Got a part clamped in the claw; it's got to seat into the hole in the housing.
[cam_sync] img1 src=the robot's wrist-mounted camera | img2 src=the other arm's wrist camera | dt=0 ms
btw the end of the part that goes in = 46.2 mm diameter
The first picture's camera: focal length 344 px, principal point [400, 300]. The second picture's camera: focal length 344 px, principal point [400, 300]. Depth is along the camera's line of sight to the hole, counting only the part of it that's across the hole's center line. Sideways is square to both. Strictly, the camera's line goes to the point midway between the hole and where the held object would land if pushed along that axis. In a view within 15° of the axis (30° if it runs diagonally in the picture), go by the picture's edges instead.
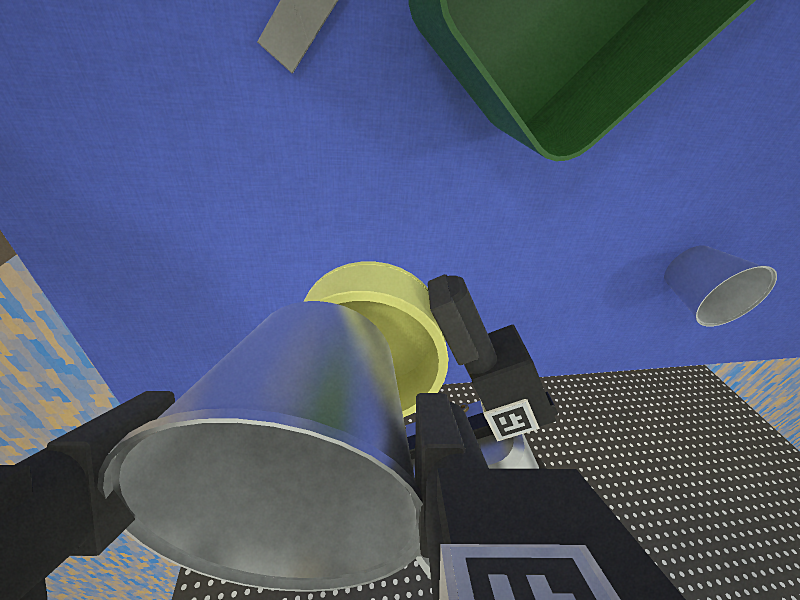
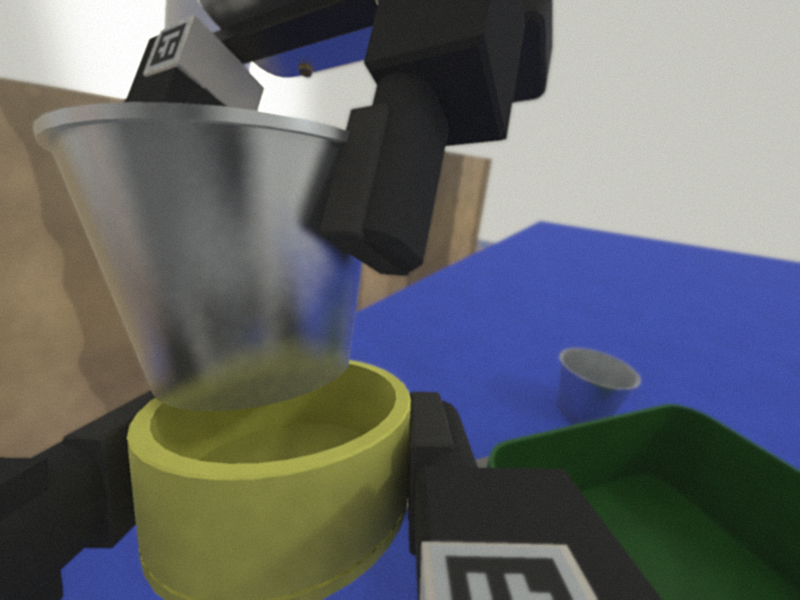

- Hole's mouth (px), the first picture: [365, 365]
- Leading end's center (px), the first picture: [323, 359]
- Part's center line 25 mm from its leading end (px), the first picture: [303, 420]
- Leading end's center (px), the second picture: [260, 366]
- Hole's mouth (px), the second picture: [285, 395]
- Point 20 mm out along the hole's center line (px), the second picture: [283, 310]
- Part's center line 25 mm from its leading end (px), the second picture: [250, 270]
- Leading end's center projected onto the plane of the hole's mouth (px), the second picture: [260, 377]
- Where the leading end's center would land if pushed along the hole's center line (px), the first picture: [325, 353]
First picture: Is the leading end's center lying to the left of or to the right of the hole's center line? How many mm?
14.4 mm left
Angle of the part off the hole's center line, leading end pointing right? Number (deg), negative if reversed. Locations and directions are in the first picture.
0
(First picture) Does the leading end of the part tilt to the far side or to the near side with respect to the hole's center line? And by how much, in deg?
3 deg to the near side
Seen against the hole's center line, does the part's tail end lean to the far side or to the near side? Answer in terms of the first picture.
Far side
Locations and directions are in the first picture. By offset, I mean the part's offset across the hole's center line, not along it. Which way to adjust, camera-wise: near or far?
Far.
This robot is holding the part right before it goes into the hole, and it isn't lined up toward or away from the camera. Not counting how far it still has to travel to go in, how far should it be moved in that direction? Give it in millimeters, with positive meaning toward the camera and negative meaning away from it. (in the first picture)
-1.2 mm
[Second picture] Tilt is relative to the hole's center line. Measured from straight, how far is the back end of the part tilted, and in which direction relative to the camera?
2°, toward the camera
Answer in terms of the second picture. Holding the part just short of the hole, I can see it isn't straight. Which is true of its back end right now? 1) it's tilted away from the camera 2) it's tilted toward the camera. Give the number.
2
